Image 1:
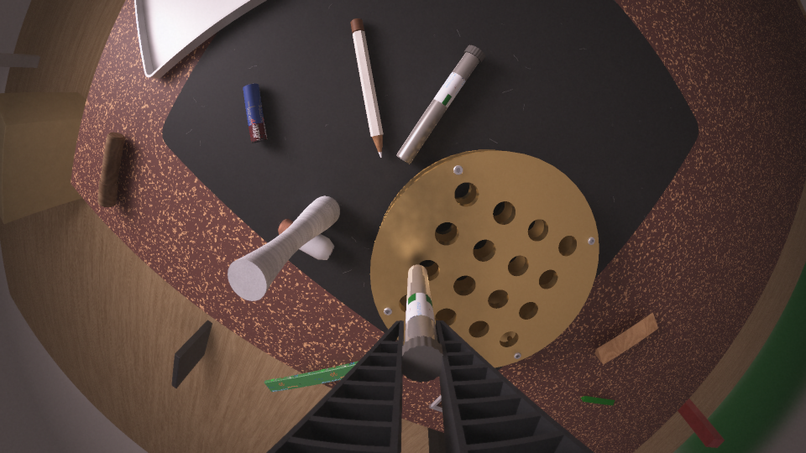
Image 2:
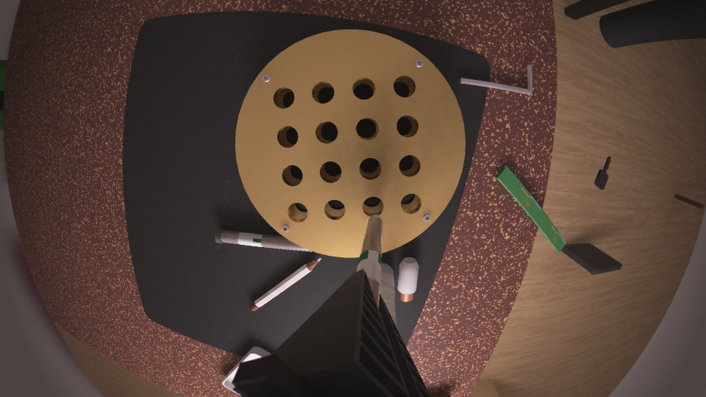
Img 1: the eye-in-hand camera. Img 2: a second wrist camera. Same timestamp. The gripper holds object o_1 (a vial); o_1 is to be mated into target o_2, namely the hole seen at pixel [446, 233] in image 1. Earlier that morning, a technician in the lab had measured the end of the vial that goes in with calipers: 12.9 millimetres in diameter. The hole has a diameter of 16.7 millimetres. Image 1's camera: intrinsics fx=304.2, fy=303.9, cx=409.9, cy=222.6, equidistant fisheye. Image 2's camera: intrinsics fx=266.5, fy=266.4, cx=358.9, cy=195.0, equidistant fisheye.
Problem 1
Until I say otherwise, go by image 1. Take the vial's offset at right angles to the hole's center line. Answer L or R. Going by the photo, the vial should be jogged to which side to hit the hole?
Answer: R
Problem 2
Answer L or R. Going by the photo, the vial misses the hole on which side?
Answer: L
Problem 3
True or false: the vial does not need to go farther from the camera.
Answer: True
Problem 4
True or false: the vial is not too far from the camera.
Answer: False
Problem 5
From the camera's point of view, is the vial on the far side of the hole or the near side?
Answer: The far side
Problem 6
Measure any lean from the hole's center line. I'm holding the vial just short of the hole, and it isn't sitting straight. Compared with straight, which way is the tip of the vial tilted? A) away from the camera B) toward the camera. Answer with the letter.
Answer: A
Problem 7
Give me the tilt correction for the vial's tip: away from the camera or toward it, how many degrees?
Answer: Toward the camera, 7°
